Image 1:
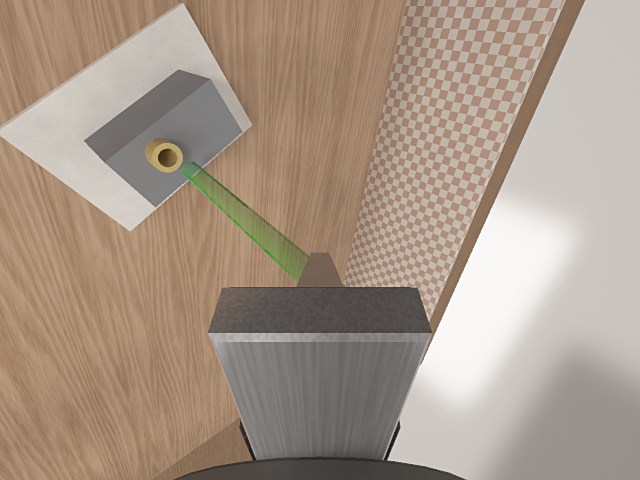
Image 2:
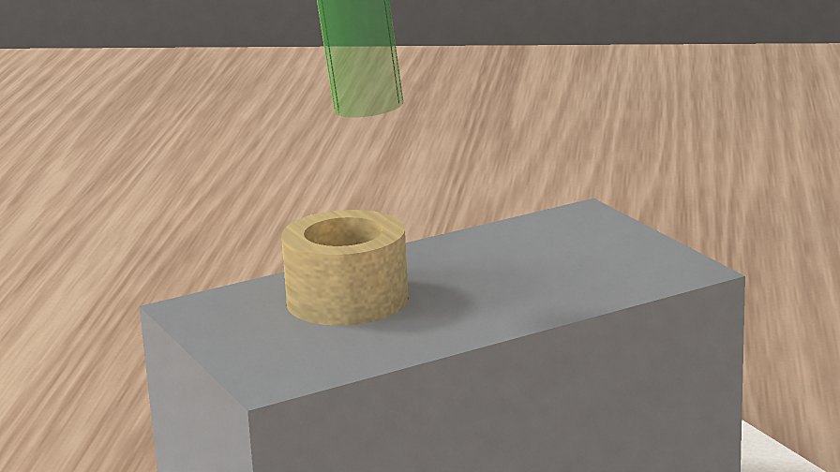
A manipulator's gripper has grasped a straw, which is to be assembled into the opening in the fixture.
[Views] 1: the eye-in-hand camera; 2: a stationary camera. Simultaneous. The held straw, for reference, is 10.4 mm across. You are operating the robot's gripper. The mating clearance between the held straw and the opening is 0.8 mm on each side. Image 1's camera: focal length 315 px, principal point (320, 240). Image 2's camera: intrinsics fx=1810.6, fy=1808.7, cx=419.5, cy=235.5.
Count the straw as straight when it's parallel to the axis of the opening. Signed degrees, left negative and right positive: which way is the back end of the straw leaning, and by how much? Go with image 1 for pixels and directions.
-5°

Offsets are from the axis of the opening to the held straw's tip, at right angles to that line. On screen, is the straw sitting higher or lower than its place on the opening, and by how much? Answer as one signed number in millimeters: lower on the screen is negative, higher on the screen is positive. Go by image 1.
-3 mm

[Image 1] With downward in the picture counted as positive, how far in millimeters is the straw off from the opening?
+3 mm

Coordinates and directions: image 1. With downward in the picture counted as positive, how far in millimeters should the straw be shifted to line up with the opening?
-3 mm

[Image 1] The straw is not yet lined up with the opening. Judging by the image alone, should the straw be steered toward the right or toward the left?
Toward the left
